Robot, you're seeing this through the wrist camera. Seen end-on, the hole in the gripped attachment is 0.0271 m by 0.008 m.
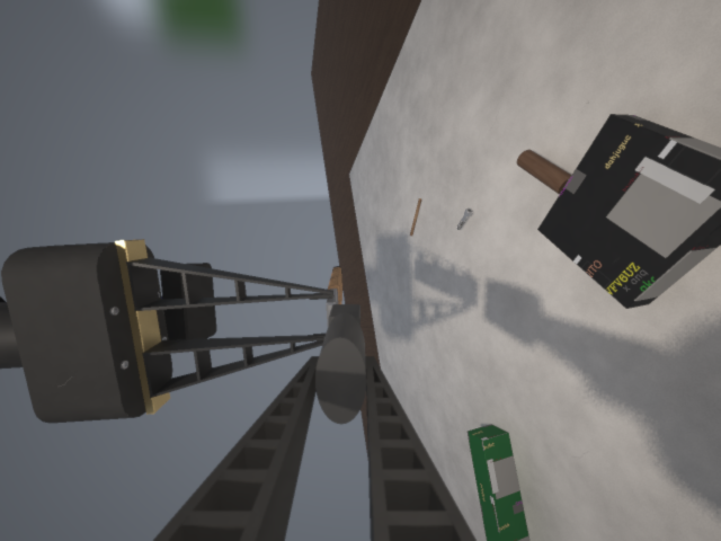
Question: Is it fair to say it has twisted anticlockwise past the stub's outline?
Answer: No
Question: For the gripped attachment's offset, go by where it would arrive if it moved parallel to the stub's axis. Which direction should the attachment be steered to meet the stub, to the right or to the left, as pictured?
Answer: It should be steered to the left.
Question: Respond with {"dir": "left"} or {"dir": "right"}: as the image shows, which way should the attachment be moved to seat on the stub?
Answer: {"dir": "left"}
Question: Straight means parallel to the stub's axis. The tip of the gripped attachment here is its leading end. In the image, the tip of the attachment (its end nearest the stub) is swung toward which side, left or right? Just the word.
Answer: right
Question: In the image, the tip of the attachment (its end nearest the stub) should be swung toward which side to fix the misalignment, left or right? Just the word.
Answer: left
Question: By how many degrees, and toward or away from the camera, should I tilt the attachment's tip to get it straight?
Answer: 2 degrees, away from the camera.
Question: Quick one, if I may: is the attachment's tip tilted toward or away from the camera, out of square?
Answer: Toward
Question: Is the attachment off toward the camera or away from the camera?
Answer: away from the camera
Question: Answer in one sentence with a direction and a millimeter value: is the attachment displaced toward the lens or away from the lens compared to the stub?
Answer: It is displaced 2.0 mm away from the lens.
